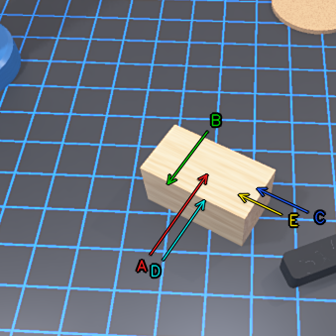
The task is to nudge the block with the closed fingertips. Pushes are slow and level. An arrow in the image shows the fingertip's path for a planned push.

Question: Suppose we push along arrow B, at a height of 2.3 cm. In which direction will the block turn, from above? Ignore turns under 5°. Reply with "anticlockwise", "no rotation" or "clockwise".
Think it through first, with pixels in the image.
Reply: The push goes from (207, 131) to (168, 183).
In the image, it goes mostly down.
The center of mass is at (208, 185).
The push's line passes left of the center of mass.
Pushing down, left of the center of mass, turns it counterclockwise.
Answer: anticlockwise
